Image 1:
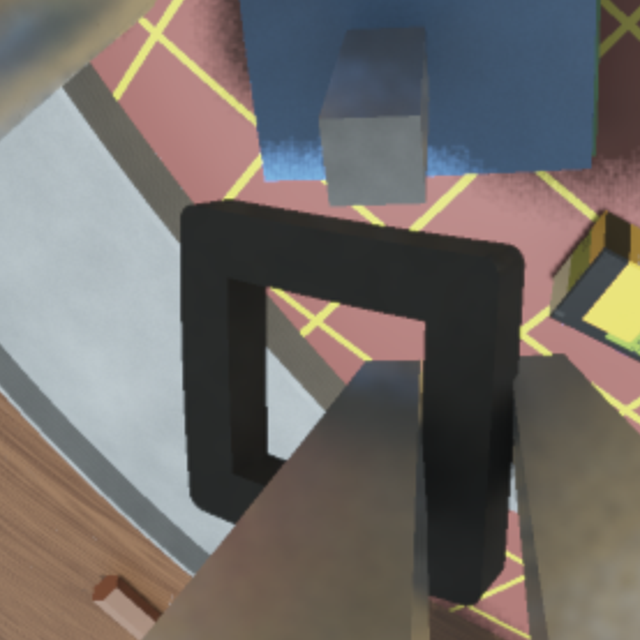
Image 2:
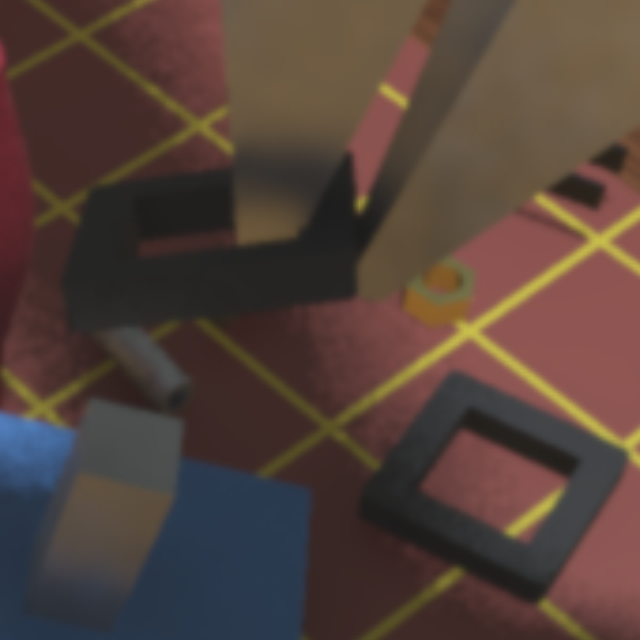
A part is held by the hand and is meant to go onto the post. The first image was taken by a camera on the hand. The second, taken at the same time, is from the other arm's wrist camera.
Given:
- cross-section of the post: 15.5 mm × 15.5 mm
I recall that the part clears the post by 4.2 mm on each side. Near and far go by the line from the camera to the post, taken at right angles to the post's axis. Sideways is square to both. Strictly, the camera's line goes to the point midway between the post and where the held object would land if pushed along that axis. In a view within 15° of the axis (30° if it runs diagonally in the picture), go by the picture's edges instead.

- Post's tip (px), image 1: [373, 162]
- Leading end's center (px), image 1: [353, 388]
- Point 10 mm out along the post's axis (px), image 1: [368, 195]
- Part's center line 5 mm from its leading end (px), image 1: [328, 402]
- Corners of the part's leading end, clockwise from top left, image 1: [220, 196], [527, 245], [505, 577], [225, 485]
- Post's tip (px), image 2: [131, 446]
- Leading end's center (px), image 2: [218, 262]
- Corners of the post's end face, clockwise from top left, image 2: [89, 397], [183, 420], [174, 496], [78, 472]
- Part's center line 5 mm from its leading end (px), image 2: [213, 229]
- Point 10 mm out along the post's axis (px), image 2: [148, 406]
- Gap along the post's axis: 46.3 mm
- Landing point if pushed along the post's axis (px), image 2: [133, 463]
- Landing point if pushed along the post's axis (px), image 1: [378, 181]
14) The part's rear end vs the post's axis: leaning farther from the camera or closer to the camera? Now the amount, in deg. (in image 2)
Farther, 19°
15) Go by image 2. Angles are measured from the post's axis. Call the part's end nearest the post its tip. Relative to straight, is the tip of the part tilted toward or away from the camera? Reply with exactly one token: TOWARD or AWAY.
TOWARD
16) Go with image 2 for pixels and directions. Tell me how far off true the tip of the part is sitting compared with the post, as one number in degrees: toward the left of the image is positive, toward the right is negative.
-29°
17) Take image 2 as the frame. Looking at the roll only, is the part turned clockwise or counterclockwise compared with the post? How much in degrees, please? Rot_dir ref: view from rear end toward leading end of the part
Clockwise, 1°
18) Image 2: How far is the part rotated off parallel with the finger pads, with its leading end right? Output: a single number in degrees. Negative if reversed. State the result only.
25
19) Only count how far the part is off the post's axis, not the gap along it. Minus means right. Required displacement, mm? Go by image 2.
1.2 mm
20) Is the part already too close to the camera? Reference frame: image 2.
Yes
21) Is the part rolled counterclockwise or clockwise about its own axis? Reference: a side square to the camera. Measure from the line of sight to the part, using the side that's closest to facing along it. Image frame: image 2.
Clockwise
